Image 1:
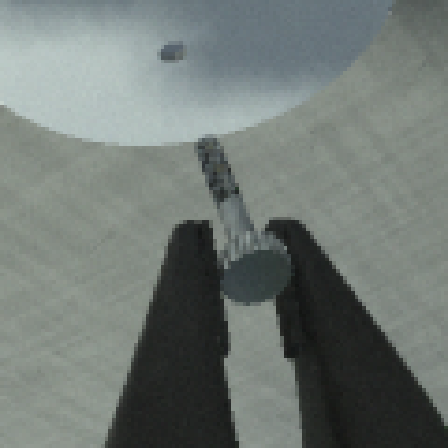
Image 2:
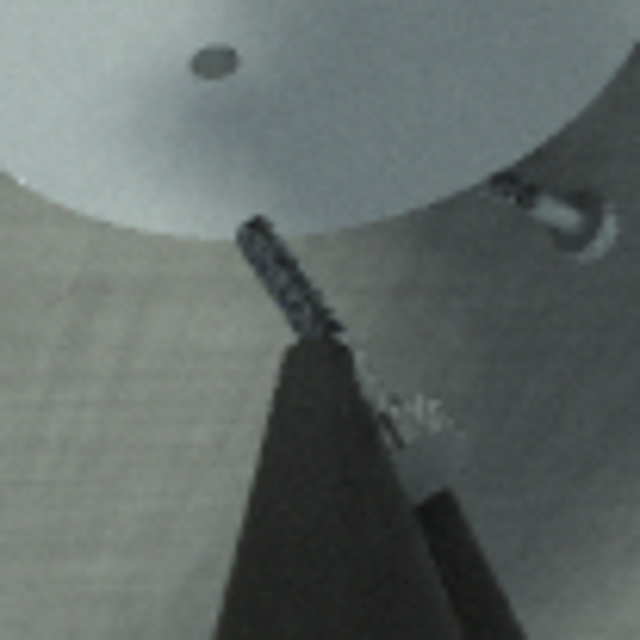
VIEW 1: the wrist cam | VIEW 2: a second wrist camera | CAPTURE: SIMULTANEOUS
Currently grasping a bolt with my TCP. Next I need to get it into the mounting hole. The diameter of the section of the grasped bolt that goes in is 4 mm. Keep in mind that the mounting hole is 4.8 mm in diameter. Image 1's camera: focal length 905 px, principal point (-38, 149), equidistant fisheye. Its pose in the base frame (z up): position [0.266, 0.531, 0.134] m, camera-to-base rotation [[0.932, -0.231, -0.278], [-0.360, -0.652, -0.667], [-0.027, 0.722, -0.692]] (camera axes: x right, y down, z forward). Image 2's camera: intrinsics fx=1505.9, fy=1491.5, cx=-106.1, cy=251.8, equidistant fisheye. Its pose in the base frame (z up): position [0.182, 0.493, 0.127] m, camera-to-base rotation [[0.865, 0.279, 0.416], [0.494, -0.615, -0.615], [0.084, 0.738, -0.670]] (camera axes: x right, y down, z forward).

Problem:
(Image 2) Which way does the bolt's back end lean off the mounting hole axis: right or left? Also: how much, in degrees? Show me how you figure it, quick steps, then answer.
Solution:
Tip at (253, 232)
20 mm back along its center line: (357, 386)
If it were straight, that would be at (287, 428)
The difference has a component of 75.7 px right
At about 12.21 px/mm, that's 75.7 / 12.21 = 6.2 mm
Its back end leans asin(6.2 / 20) = 18° that way, so its tip points left
Answer: right, 18 deg

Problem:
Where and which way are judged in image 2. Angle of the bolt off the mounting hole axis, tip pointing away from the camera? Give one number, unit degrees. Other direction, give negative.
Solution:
9

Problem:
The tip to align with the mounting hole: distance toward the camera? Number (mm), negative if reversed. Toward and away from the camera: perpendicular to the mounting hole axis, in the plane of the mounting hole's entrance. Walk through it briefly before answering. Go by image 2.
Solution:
Image 2: tip at (253, 232), mounting hole at (214, 62)
Image 1: tip at (207, 146), mounting hole at (172, 52)
Let g be the gap along the axis, d the offset away from image 2's camera, and s the offset to the right in image 2
s ≈ 0.6 mm
In image 2 it looks 15.5 mm out along the axis: 0.75 g + 0.66 d = 15.5
In image 1 it looks 2.0 mm across the axis (right is positive): 0.76 d + 0.65 s = 2.0
Solving: g = 18.8 mm, d = 2.1 mm
Answer: 2.1
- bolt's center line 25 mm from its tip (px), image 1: (248, 253)
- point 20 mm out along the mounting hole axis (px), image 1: (194, 152)
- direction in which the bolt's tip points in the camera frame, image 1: [0.00, -0.56, 0.83]
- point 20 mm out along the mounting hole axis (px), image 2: (246, 231)
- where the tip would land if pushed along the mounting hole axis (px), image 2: (223, 75)
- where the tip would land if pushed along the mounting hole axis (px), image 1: (185, 53)
